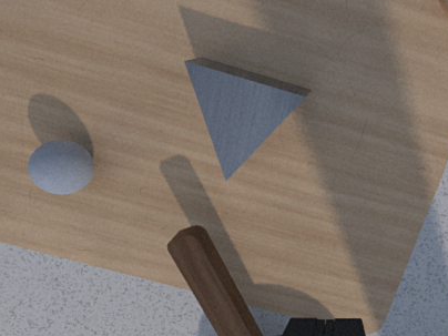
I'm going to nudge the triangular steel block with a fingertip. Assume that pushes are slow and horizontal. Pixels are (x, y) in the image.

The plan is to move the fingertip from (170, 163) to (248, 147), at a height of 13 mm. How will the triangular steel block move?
It slides, and turns counterclockwise by about 45° (seen from above).
